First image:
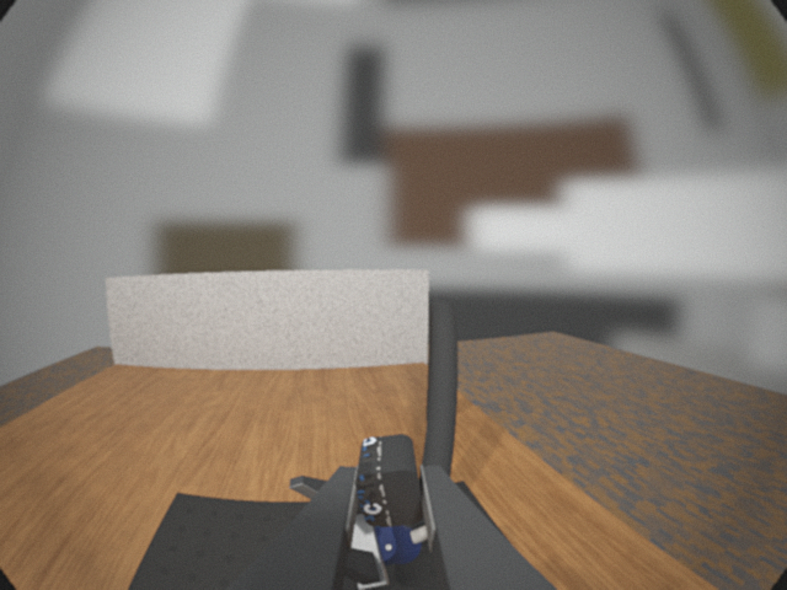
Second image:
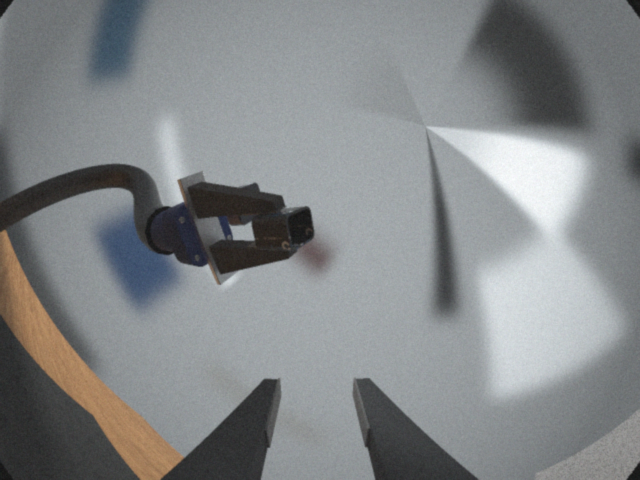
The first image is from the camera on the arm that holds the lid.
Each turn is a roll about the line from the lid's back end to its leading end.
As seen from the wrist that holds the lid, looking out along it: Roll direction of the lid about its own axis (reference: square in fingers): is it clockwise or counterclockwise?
counterclockwise
